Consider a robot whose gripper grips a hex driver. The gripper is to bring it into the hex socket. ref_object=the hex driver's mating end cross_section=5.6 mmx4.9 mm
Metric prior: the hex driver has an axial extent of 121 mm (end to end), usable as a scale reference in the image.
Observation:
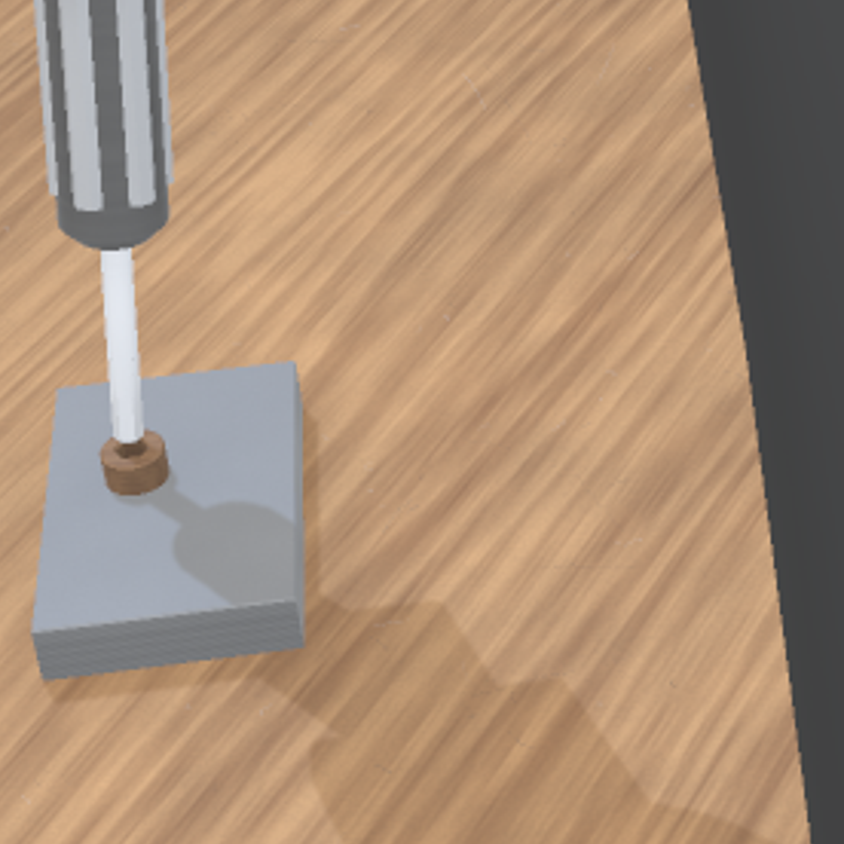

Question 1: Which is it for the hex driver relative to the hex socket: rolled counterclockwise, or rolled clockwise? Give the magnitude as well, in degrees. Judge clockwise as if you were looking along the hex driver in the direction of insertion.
Hard to tell from this view: somewhere between 29° clockwise and 12° counterclockwise. I'd look again from closer, or from another side.
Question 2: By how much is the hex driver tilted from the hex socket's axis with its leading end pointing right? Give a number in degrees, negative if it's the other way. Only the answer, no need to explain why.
-6
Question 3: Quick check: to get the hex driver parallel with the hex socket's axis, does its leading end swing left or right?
Right
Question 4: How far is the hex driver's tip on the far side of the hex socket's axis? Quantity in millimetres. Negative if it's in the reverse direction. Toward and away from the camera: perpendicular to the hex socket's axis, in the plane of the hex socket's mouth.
0.9
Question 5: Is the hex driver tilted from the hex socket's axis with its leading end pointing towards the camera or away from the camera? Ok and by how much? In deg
Towards, 6°
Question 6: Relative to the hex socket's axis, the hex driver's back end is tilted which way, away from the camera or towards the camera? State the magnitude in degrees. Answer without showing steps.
Away, 6°
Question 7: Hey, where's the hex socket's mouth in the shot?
[131, 447]
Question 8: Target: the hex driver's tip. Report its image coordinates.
[128, 437]
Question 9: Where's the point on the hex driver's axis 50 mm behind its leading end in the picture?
[112, 202]
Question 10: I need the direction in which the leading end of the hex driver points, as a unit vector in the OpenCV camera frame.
[-0.05, 0.90, 0.43]
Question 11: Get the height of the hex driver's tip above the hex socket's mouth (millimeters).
2.0 mm
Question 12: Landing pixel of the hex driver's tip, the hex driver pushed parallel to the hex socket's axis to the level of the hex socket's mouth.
[130, 445]
